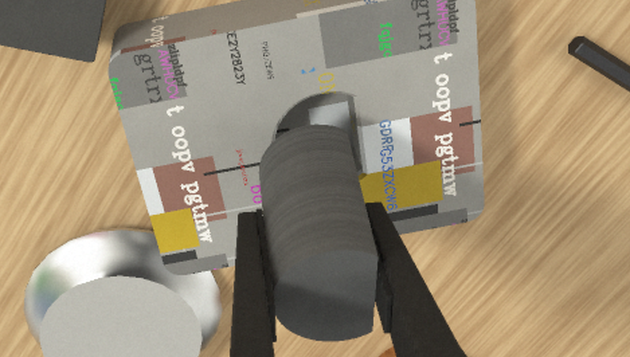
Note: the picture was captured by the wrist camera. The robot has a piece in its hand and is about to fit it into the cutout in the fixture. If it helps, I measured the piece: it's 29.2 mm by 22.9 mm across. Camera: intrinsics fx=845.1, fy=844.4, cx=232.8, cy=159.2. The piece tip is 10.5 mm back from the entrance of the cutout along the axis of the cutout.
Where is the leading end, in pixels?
(314, 169)
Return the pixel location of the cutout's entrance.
(328, 143)
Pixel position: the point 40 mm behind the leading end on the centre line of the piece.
(334, 278)
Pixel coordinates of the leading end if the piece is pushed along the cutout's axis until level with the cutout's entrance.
(308, 149)
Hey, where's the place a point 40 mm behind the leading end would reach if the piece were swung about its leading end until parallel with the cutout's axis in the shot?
(339, 261)
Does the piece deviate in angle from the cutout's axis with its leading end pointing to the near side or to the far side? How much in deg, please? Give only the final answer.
near side, 7°
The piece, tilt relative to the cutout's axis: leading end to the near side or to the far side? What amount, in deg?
near side, 7°
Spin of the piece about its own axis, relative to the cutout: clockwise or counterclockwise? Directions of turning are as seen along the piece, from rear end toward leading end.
clockwise
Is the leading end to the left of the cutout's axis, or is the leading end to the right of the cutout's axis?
left
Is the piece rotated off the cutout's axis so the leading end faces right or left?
right
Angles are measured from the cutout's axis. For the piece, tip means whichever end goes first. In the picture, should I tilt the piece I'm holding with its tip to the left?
Yes
